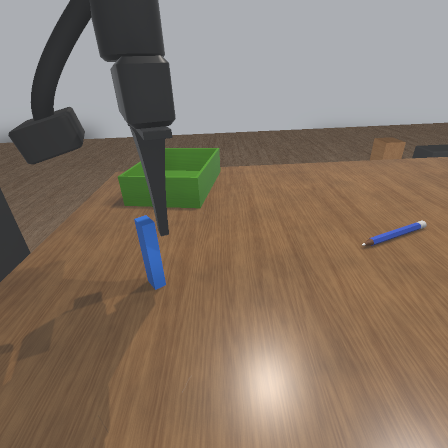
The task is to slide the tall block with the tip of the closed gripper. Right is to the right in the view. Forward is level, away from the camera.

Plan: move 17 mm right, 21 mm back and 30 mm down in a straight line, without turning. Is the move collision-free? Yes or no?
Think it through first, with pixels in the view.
Path of the gripper's tip: (163, 233) to (180, 268)
Height above the table: 64 mm to 34 mm
Nothing is in the way.
Answer: Yes
